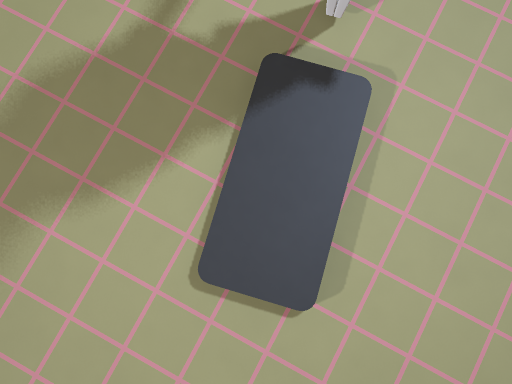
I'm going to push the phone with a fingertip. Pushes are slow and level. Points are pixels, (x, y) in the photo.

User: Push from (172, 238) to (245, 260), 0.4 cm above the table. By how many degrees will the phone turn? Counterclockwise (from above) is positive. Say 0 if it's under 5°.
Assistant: 17
